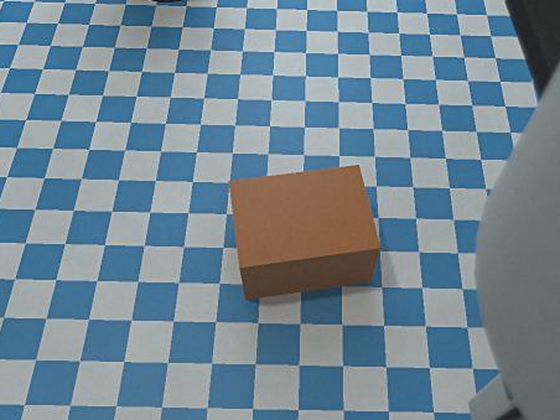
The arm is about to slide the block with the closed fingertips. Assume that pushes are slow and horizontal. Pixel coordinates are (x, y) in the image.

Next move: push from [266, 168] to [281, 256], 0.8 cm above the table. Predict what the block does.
It slides, and turns counterclockwise by about 45° (seen from above).
